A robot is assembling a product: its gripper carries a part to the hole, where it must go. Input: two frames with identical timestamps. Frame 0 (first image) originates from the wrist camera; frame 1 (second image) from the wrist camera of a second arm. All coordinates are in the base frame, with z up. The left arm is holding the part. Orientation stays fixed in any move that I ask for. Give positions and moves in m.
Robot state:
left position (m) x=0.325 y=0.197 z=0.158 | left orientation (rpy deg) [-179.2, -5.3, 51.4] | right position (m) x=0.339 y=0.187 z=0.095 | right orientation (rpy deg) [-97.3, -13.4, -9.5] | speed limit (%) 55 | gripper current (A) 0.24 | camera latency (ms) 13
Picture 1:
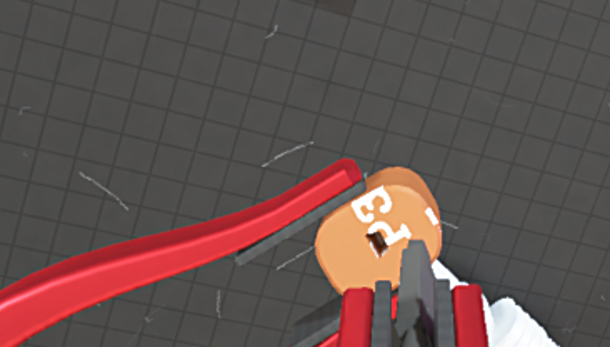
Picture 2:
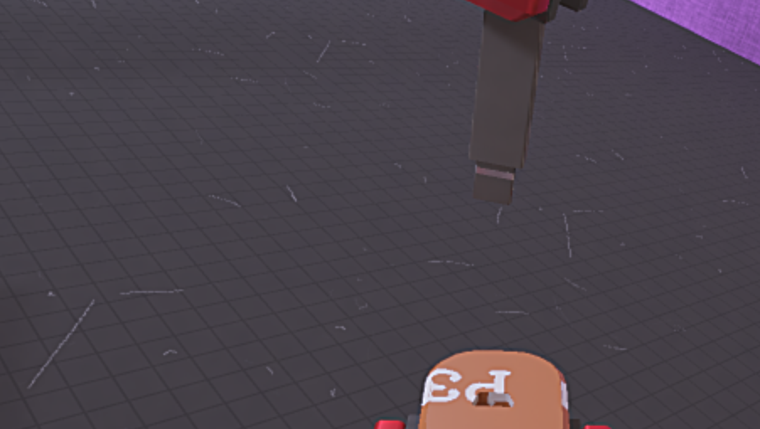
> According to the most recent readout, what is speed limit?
55%
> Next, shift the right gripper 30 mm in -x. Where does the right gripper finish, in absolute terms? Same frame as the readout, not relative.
x=0.309 y=0.187 z=0.095
